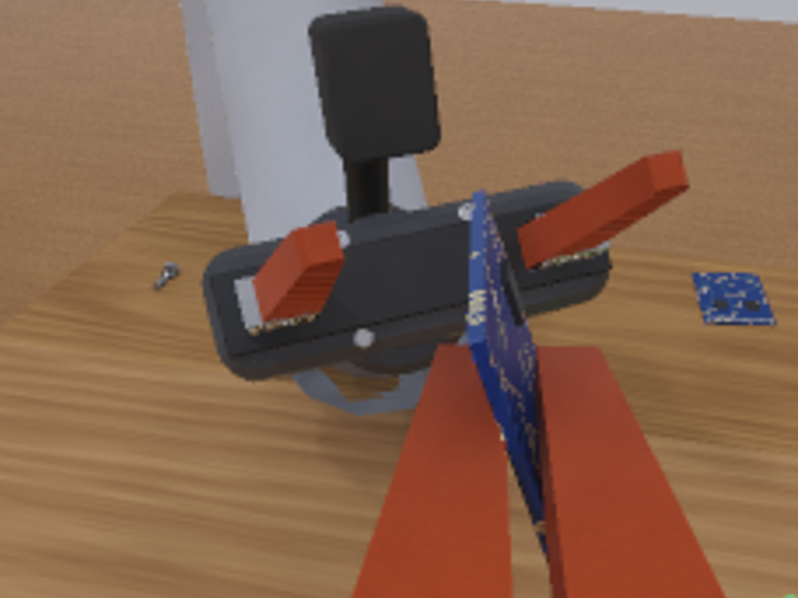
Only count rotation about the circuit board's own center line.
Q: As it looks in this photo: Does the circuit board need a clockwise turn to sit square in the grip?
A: yes

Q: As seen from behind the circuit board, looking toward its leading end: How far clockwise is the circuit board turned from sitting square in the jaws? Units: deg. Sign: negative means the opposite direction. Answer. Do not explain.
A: -19

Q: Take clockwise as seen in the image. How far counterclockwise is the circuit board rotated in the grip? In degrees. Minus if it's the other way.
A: 19

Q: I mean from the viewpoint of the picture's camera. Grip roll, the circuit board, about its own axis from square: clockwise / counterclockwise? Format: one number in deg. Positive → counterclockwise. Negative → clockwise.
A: 19
